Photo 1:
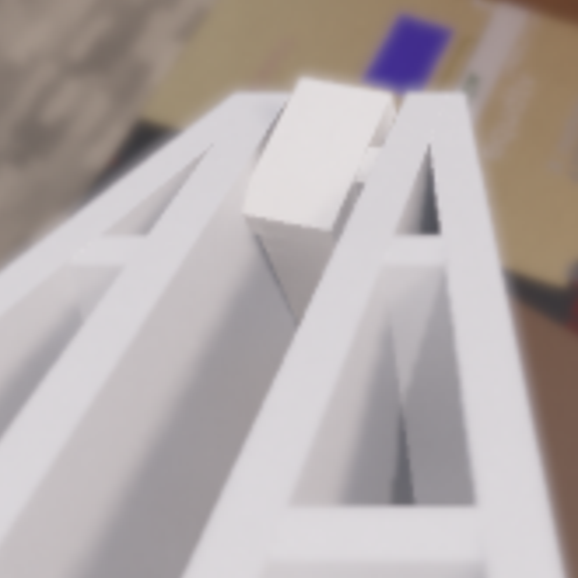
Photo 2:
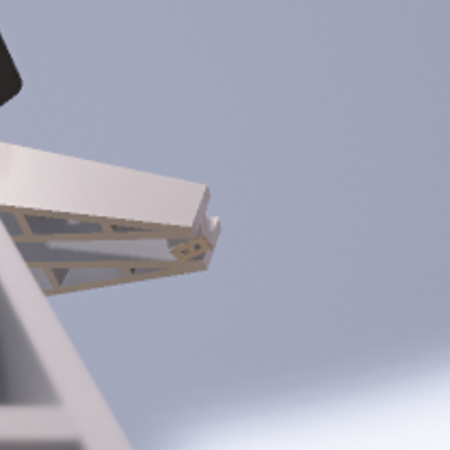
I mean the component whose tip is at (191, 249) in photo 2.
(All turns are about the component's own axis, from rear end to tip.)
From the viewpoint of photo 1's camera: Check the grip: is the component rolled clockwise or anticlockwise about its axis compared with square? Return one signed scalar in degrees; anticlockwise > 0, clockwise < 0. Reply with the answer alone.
-12.6

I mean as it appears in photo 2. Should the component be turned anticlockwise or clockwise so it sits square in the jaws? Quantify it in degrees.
12.6 degrees clockwise
